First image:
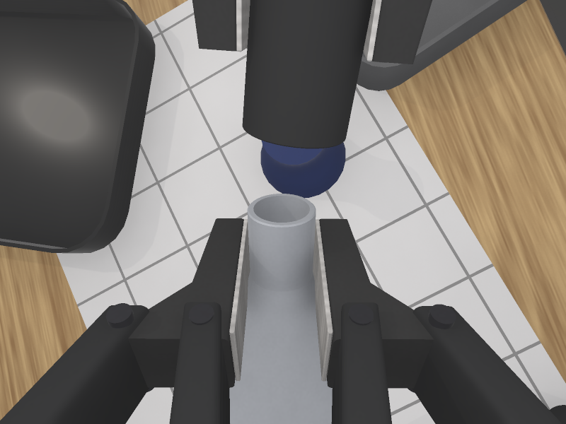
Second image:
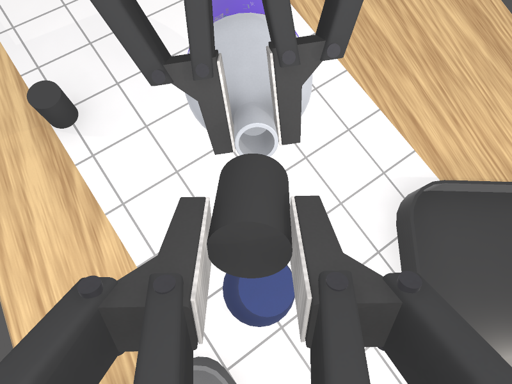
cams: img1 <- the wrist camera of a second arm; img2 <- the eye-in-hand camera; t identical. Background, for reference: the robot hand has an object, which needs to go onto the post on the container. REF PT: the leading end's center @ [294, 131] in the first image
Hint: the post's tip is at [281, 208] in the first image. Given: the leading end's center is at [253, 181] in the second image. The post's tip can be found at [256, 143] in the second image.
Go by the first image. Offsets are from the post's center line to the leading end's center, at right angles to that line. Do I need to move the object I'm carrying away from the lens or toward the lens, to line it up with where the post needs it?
I need to move it toward the lens.

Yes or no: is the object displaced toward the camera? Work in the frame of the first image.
No

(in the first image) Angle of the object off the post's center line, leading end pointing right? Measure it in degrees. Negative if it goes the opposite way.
-6

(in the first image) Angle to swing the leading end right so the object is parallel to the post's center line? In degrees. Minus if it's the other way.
+6

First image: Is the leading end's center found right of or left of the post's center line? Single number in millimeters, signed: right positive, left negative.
+2.6
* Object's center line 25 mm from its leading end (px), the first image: [310, 3]
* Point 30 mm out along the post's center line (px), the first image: [282, 73]
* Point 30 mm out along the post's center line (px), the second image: [263, 195]
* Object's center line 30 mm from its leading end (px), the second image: [249, 251]
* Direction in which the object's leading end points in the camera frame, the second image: [0.04, -0.64, 0.77]
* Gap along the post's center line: 17.1 mm
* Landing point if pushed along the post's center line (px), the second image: [250, 154]
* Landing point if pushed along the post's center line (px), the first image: [292, 199]

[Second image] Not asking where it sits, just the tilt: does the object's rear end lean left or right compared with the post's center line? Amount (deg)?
Left, 6 degrees

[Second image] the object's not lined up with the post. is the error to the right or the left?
to the left

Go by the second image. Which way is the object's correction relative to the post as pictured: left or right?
Right
